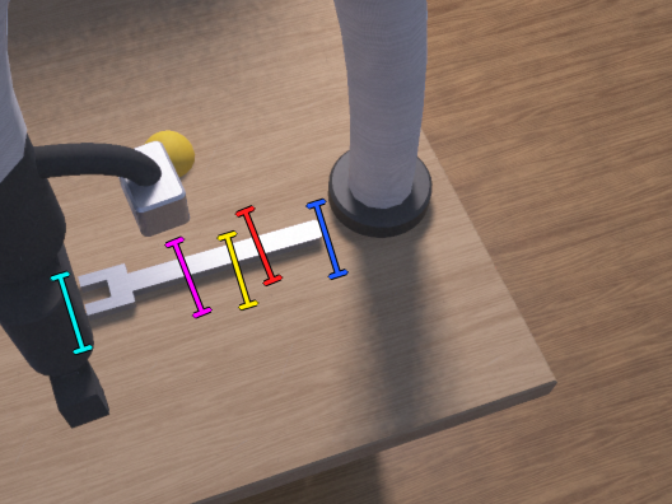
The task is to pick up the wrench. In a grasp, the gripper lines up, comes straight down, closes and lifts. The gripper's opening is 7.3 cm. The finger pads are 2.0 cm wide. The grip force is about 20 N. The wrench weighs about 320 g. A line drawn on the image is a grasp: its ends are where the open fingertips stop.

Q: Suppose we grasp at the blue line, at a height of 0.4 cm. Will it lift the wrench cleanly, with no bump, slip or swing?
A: No
